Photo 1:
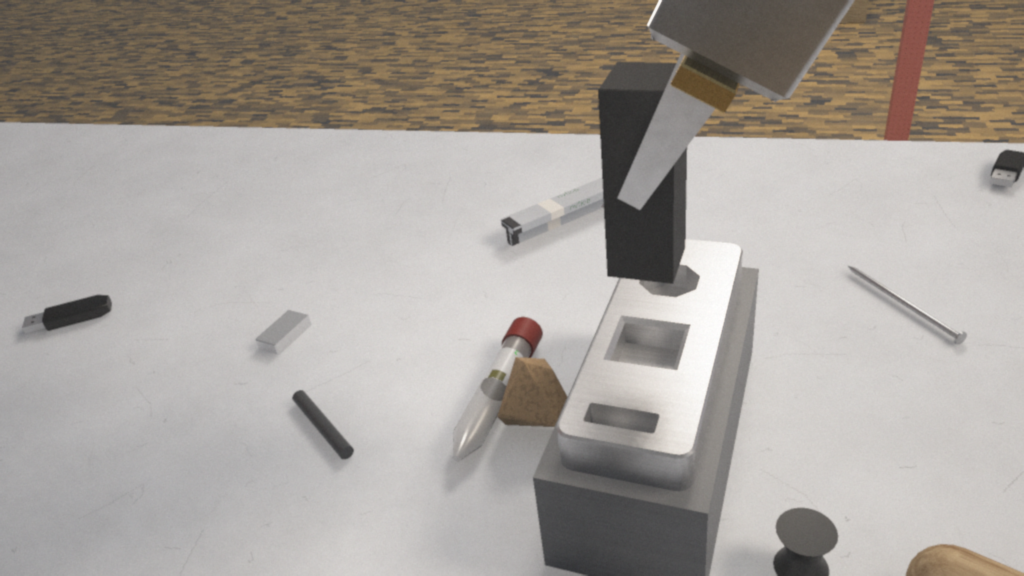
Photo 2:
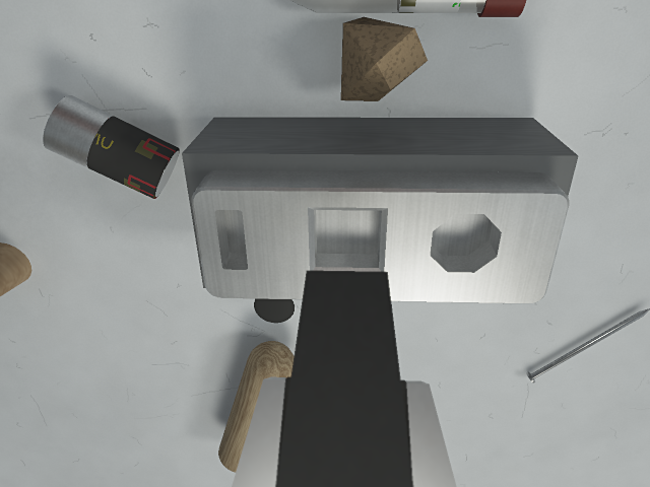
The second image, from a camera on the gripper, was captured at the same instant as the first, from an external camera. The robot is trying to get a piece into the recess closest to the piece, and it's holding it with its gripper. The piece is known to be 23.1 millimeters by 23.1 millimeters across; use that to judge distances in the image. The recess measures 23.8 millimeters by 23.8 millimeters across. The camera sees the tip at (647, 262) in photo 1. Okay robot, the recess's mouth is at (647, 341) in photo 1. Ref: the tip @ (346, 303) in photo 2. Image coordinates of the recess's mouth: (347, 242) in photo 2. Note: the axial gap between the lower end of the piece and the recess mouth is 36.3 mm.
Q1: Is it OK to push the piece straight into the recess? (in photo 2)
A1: Yes. It's lined up and straight, so slide it straight in.
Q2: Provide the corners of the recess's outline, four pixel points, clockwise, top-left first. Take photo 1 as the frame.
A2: (624, 318), (685, 326), (673, 366), (609, 356)
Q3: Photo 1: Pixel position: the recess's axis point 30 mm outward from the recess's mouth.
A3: (646, 277)
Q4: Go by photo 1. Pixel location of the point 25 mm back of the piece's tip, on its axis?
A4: (646, 201)
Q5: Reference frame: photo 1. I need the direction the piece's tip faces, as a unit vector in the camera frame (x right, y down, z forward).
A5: [0.11, 0.81, 0.57]
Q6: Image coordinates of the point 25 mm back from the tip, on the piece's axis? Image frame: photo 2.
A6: (345, 362)
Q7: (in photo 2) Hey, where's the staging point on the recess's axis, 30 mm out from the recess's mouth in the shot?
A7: (346, 290)
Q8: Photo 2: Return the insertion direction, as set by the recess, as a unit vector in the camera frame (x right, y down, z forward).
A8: [0.05, -0.49, 0.87]
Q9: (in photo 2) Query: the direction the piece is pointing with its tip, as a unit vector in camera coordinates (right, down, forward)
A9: [0.05, -0.49, 0.87]
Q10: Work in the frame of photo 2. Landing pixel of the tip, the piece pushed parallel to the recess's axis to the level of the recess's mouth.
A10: (347, 242)
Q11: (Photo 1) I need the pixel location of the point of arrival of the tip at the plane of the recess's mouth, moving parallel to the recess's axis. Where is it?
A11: (648, 341)
